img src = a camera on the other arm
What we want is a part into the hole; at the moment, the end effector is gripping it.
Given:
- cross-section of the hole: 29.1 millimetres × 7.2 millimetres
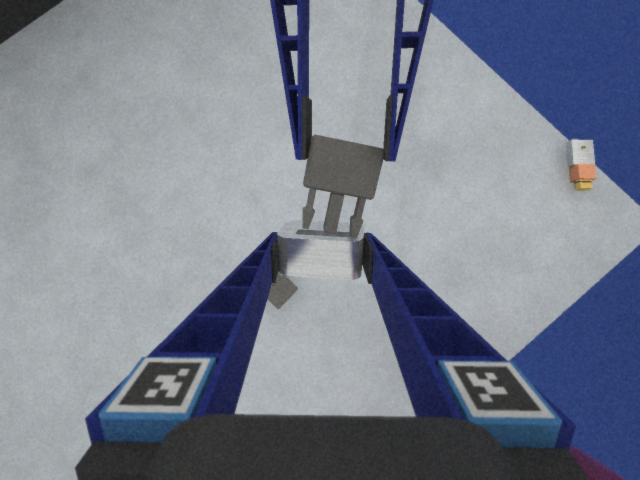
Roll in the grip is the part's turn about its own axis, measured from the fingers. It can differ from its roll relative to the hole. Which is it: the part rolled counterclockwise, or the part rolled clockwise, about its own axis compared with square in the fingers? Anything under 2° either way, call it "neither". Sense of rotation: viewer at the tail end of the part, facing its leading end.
Counterclockwise

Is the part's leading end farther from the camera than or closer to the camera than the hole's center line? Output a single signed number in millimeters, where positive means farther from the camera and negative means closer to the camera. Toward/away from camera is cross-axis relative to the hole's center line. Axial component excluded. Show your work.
Leading end at [329, 231], hole at [325, 233]
Gap along the axis ≈ 3.1 mm
Pushed straight in, it lands at [329, 237]
Its miss has a component of 4.3 px closer to the camera
Scale that way ≈ 0.72 px/mm
Offset = 4.3 / 0.72 = 6.0 mm
Answer: -6.0

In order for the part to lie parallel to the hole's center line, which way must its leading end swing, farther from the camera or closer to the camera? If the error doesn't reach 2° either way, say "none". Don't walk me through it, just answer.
Farther

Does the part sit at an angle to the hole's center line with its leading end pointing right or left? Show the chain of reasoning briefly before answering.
Leading end at [329, 231]
30 mm back along its center line: [343, 167]
If it were straight, that would be at [330, 166]
The difference has a component of 12.9 px right
At about 2.27 px/mm, that's 12.9 / 2.27 = 5.7 mm
Its tail end leans asin(5.7 / 30) = 11° that way, so its leading end points left
Answer: Left

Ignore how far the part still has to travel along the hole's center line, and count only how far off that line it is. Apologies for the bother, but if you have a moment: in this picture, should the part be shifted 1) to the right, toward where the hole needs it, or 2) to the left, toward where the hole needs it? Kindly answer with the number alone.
2

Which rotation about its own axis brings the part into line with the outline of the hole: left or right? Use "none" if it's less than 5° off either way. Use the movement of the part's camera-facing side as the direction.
Left

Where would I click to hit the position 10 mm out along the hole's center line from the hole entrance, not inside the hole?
[326, 213]

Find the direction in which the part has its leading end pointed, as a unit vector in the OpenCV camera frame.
[-0.19, 0.95, 0.24]
